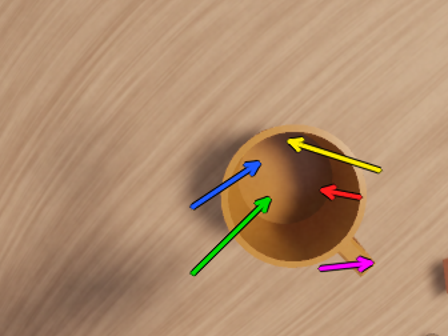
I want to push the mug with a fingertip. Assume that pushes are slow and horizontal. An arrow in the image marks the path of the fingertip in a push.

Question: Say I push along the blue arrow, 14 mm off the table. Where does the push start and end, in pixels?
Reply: From [192, 206] to [257, 163]

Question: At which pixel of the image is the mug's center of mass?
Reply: [295, 191]

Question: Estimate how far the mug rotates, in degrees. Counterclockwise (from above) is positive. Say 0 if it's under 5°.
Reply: -25
